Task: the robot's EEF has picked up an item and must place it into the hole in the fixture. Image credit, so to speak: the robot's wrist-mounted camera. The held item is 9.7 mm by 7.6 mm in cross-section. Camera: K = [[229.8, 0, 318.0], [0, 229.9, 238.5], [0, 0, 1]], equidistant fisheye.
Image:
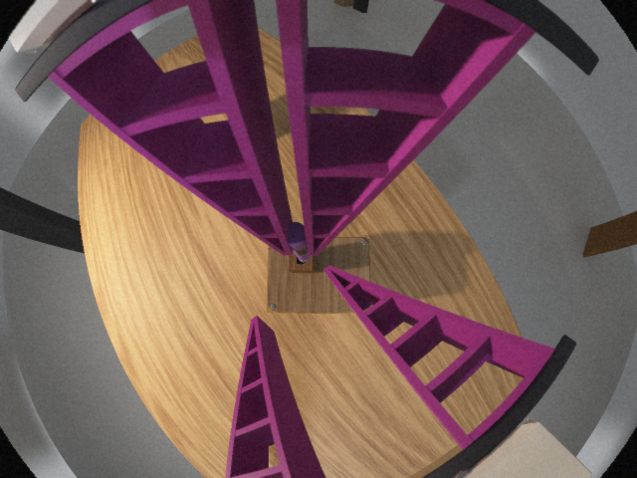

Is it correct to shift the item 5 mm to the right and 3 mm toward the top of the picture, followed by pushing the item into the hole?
Not yet. That move goes the wrong way. Move the item 5 mm to the left and 3 mm toward the top of the picture. Then slide it straight in.
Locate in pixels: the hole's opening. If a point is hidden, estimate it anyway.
(300, 257)
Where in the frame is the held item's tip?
(304, 255)
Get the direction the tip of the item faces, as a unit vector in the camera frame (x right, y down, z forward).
[0.00, 0.21, 0.98]
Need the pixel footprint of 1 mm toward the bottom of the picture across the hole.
1.2
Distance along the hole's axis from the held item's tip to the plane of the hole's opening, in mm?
Unclear from nearly end-on: roughly 30 to 50 mm. A look from the side would help.
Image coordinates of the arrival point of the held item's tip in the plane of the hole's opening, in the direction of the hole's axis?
(306, 261)
